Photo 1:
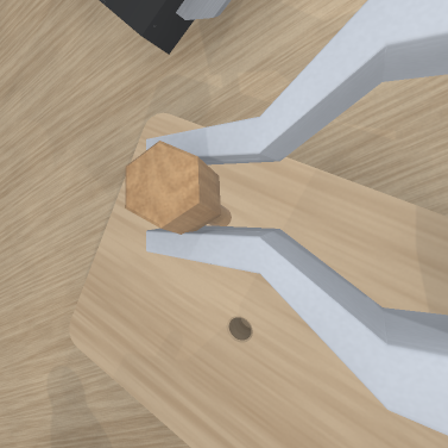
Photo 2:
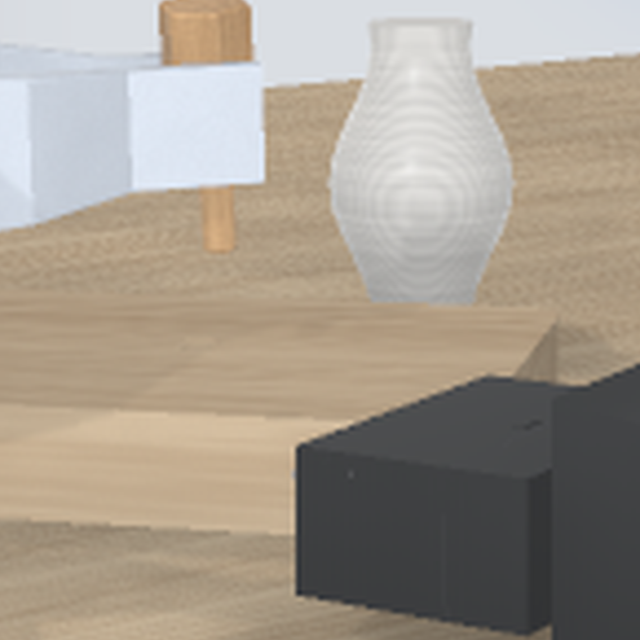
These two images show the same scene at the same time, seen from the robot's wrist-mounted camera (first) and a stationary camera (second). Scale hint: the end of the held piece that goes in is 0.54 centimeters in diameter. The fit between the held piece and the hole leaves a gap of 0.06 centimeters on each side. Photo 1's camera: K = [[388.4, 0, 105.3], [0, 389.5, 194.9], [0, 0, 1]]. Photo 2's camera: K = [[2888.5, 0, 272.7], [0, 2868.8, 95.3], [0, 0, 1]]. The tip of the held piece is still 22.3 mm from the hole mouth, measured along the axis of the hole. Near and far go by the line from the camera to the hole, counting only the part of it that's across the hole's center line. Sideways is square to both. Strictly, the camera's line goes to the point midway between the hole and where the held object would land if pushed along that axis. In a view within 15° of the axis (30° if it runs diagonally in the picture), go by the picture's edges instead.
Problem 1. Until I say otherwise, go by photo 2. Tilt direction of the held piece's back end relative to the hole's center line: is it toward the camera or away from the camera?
Toward

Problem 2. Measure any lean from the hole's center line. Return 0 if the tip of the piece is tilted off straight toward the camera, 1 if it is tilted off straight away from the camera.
1

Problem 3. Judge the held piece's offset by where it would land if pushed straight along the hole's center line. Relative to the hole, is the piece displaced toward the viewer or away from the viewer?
Toward the viewer

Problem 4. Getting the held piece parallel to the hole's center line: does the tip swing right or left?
Left

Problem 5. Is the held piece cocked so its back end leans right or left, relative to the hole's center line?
Left

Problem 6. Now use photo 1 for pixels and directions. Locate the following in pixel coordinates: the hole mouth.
(239, 329)

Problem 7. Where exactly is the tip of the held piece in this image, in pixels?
(220, 217)

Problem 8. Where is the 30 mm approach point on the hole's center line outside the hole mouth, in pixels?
(202, 365)

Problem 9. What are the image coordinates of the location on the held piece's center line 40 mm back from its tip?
(160, 183)

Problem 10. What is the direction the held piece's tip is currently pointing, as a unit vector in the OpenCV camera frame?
[0.50, 0.19, 0.85]

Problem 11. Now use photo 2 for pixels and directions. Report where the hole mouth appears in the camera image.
(198, 344)

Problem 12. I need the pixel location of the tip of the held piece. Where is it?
(220, 248)

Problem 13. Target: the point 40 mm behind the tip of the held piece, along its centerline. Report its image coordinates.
(203, 6)

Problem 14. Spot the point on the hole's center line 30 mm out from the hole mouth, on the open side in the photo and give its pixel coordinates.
(196, 170)

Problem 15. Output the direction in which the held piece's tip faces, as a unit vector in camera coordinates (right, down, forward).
[0.06, 0.95, 0.31]

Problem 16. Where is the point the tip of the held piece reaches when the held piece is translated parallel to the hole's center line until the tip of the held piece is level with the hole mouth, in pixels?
(222, 387)

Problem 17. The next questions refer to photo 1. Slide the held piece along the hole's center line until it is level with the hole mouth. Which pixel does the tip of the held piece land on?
(245, 214)
